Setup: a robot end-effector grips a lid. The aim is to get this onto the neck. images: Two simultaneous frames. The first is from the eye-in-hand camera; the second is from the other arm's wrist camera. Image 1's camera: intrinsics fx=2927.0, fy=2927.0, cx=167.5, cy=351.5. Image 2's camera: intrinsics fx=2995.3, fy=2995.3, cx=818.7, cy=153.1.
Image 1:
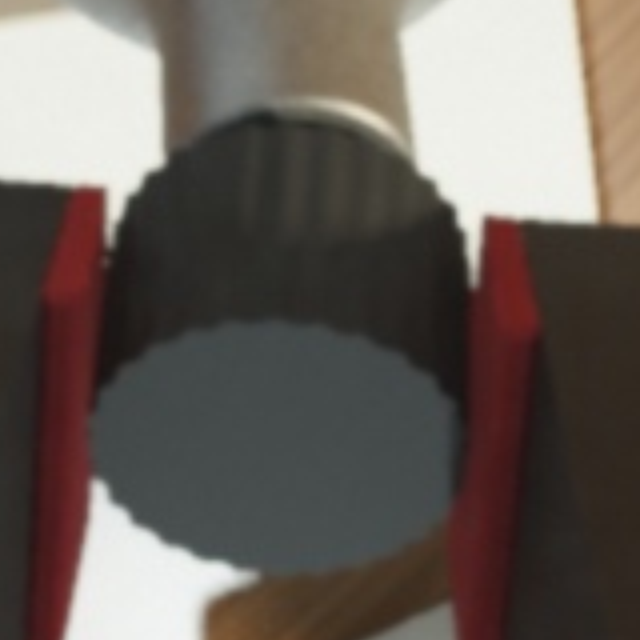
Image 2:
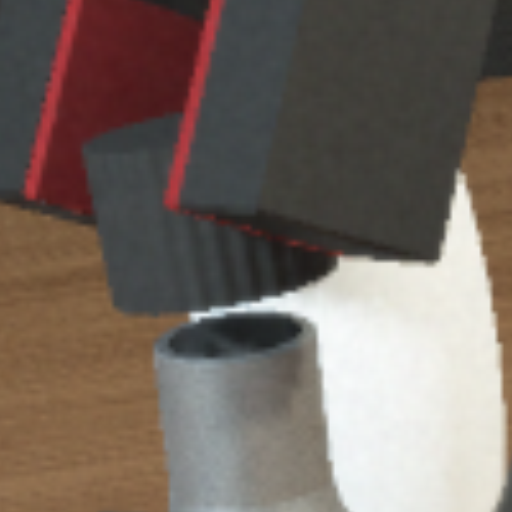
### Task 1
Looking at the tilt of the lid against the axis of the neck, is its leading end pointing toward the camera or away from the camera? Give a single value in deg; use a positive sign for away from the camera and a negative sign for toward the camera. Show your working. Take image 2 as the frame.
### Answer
If it were straight, the lid would be seen about 73° from end-on
It's seen about 78° from end-on
Its tail end leans 78 - 73 = 5° away from the camera, so its leading end points toward the camera
Final answer: -5

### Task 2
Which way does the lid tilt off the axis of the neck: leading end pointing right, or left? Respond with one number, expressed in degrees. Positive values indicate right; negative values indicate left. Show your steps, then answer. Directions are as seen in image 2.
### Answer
Leading end at (225, 284)
10 mm back along its center line: (206, 181)
If it were straight, that would be at (214, 181)
The difference has a component of 7.2 px left
At about 10.97 px/mm, that's 7.2 / 10.97 = 0.7 mm
Its tail end leans asin(0.7 / 10) = 4° that way, so its leading end points right
Final answer: +4

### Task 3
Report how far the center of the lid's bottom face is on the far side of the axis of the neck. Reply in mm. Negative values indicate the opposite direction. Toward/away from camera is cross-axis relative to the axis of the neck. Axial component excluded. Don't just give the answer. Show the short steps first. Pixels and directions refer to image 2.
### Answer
Image 2: leading end at (225, 284), neck at (234, 335)
Image 1: leading end at (290, 257), neck at (292, 198)
Let g be the gap along the axis, d the offset away from image 2's camera, and s the offset to the right in image 2
s ≈ -0.3 mm
In image 2 it looks 4.8 mm out along the axis: 0.95 g + 0.3 d = 4.8
In image 1 it looks -0.4 mm across the axis (right is positive): -0.75 d + 0.67 s = -0.4
Solving: g = 5.0 mm, d = 0.3 mm
Final answer: +0.3
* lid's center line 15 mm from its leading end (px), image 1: (277, 451)
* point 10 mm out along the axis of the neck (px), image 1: (302, 319)
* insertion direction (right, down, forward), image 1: [-0.03, -0.73, 0.69]
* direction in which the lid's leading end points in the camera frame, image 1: [0.08, -0.73, 0.68]
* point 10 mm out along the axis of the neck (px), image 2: (222, 233)
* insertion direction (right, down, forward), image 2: [0.06, 0.96, 0.26]
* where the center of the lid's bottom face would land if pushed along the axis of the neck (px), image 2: (231, 334)
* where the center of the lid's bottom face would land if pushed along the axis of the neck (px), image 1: (285, 199)
